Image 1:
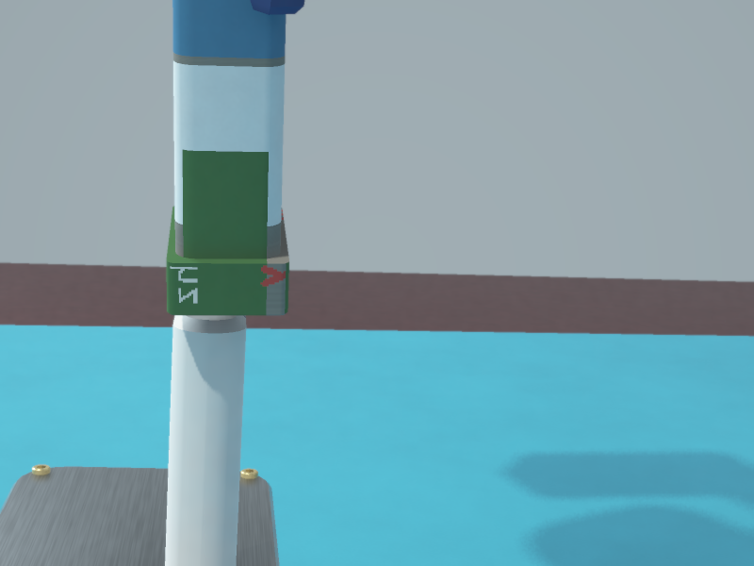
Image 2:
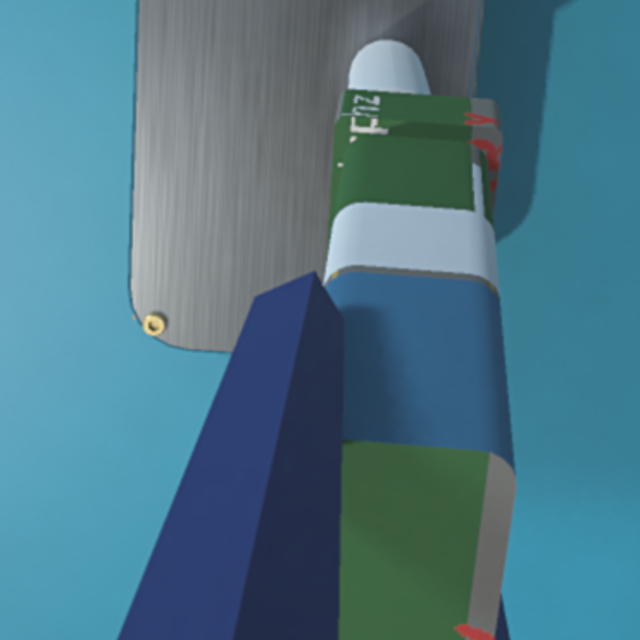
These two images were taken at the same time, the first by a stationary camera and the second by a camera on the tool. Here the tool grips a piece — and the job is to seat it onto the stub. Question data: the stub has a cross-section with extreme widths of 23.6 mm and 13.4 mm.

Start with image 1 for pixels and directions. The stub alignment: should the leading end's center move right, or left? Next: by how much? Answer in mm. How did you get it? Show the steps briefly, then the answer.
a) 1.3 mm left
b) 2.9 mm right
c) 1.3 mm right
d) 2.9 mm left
Leading end at (227, 282), stub at (210, 309)
Gap along the axis ≈ 5.7 mm
Pushed straight on, it lands at (226, 312)
Its miss has a component of 15.8 px right
Scale that way ≈ 5.37 px/mm
Offset = 15.8 / 5.37 = 2.9 mm
=> d
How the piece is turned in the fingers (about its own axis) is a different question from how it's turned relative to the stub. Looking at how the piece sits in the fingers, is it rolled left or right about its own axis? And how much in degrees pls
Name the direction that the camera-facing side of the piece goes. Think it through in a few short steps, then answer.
Across its leading end, its midline runs from (170, 282) to (284, 282)
Square in the fingers, that would run from (177, 293) to (275, 271)
So it's rolled about 30° left
=> left, 30 degrees
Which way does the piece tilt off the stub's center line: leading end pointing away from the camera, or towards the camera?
away
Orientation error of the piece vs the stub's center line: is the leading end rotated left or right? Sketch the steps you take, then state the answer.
Leading end at (227, 282)
50 mm back along its center line: (229, 11)
If it were straight, that would be at (238, 8)
The difference has a component of 9.6 px left
At about 5.75 px/mm, that's 9.6 / 5.75 = 1.7 mm
Its back end leans asin(1.7 / 50) = 2° that way, so its leading end points right
=> right
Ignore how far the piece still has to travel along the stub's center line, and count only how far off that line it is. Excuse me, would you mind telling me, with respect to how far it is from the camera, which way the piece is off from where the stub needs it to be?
Too near the camera
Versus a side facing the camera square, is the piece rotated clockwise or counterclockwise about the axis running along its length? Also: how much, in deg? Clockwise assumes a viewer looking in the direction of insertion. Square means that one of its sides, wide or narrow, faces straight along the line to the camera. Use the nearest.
0 degrees
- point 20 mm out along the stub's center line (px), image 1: (214, 203)
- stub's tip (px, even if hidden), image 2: (390, 173)
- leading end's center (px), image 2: (410, 199)
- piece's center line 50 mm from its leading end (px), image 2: (402, 415)
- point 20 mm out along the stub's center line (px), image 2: (393, 209)
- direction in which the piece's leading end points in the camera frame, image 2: [0.04, -0.46, 0.89]
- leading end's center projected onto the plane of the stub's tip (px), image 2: (409, 189)
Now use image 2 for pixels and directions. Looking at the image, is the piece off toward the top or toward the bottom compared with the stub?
It's off toward the bottom of the image.
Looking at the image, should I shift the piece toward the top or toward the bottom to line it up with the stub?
Shift it toward the top of the image.
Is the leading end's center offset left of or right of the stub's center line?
right
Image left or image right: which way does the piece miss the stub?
Image right
